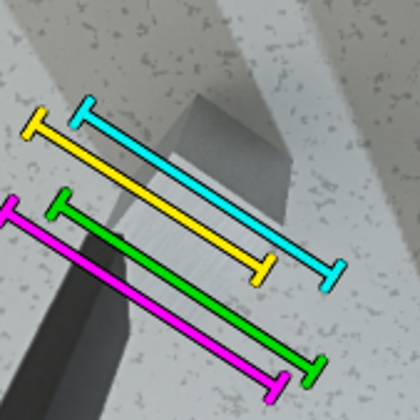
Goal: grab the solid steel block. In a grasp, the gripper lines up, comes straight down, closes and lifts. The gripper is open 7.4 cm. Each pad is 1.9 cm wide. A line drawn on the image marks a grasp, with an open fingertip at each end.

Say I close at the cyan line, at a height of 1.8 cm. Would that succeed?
Yes.
